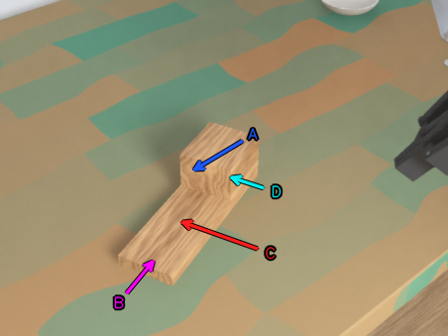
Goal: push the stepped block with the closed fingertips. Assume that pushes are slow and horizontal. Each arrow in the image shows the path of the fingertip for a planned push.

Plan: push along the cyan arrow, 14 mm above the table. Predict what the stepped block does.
It slides, and turns counterclockwise by about 10° (seen from above).
